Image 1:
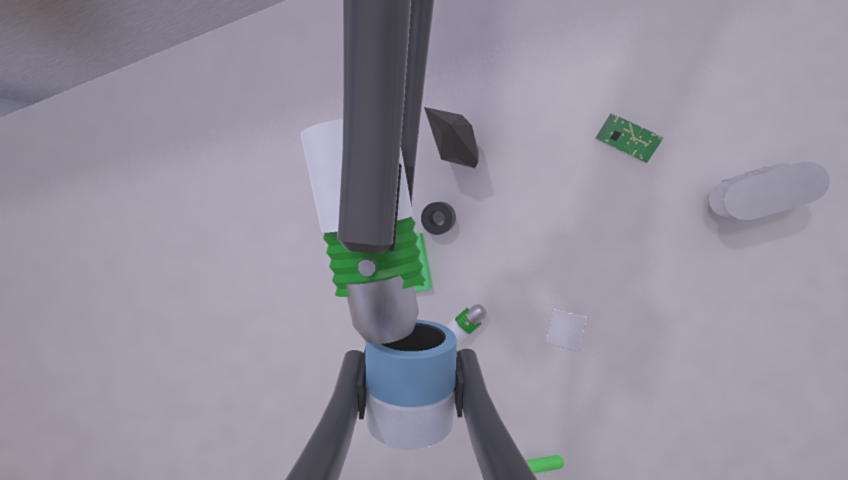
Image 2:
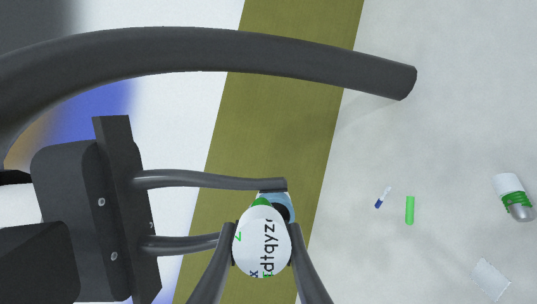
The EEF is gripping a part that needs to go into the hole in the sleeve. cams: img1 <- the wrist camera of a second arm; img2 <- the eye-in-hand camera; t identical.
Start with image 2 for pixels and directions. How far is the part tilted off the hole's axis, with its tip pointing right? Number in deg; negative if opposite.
-1.3
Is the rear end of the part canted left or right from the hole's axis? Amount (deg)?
Right, 1.3°
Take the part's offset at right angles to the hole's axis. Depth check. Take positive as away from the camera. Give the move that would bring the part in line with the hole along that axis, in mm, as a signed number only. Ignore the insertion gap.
+4.9
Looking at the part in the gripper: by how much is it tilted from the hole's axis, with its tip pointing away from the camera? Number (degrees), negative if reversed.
10.7
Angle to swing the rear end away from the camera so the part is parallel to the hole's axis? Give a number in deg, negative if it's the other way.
10.7
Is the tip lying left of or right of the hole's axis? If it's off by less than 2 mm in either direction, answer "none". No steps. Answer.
Left
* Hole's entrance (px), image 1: [411, 335]
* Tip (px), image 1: [389, 332]
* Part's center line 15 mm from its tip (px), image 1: [376, 270]
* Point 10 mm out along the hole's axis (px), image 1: [411, 297]
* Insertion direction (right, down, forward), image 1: [-0.02, 0.99, 0.16]
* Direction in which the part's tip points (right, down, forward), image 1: [0.17, 0.98, 0.14]
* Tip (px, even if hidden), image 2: [261, 212]
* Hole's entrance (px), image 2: [274, 217]
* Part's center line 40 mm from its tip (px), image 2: [261, 240]
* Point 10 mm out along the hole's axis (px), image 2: [275, 226]
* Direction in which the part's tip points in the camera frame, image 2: [-0.04, 0.00, 1.00]
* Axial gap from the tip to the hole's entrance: 3.9 mm
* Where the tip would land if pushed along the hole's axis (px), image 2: [261, 209]
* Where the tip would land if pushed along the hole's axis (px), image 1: [389, 348]
